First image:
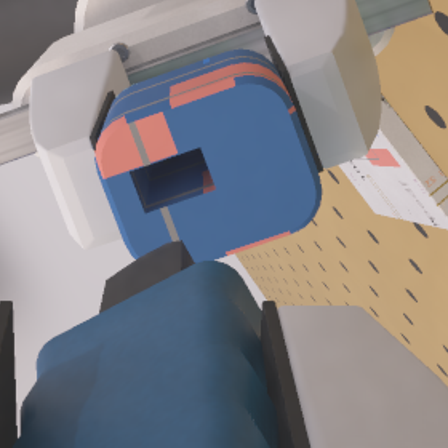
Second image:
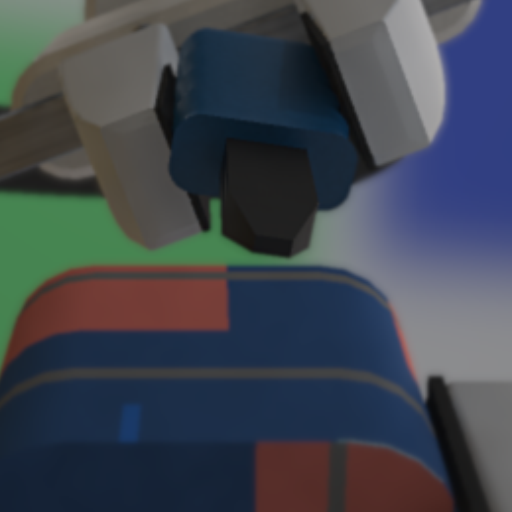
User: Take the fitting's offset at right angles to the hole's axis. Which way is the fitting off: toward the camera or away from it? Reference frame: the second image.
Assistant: Away from the camera, 1.0 mm.
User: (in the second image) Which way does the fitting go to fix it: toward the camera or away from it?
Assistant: Toward the camera, 1.0 mm.
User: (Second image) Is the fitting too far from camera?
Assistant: Yes
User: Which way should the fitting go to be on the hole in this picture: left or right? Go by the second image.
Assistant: left
